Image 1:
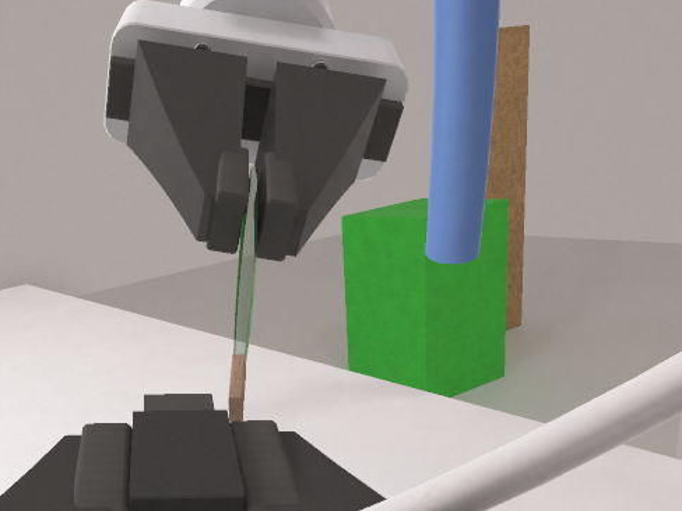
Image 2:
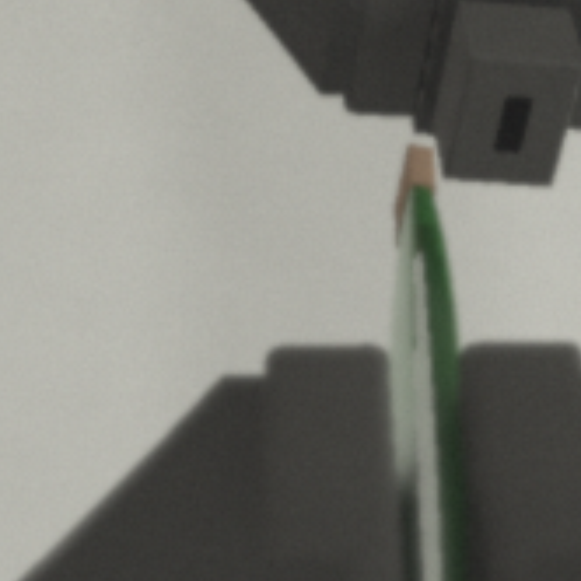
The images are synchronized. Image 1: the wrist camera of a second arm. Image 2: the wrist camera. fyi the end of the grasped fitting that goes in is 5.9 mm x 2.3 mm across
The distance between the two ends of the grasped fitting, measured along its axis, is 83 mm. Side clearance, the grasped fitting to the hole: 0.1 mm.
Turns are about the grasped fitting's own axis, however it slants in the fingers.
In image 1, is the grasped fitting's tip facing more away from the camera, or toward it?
Toward
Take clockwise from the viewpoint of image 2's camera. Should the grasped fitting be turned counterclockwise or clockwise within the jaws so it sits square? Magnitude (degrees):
Counterclockwise, 12.0°
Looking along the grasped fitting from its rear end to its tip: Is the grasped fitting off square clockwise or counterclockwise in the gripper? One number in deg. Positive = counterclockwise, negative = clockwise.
-12.0
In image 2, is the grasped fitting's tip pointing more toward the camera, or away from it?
Away
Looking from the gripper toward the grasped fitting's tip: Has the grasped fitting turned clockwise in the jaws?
Yes
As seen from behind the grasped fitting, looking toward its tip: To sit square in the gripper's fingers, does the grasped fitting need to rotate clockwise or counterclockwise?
Counterclockwise
